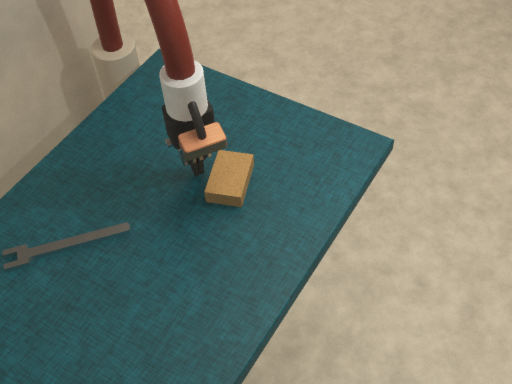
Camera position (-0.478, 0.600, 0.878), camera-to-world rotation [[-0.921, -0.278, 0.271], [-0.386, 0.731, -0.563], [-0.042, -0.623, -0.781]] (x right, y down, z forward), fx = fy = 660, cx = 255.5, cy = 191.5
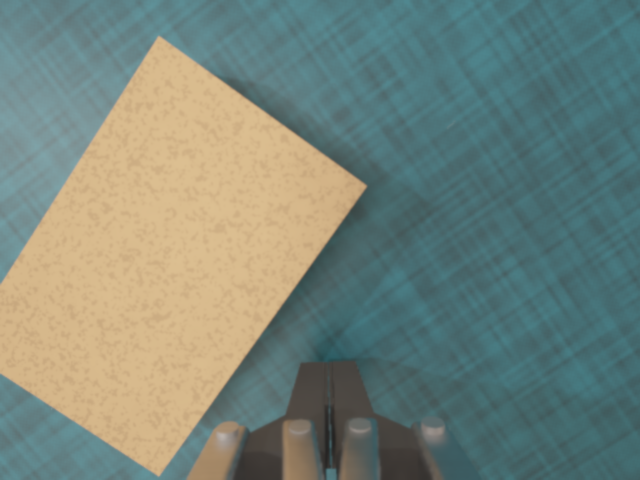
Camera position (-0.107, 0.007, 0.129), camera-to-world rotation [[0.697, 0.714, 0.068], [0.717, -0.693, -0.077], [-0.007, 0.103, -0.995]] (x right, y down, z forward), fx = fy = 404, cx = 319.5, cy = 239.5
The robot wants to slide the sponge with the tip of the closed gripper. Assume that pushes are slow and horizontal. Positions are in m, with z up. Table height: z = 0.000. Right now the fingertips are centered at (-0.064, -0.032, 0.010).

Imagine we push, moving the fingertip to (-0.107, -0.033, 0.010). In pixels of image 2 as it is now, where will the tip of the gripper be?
(227, 292)

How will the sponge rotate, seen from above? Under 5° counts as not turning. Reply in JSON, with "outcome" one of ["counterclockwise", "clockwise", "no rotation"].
{"outcome": "no rotation"}
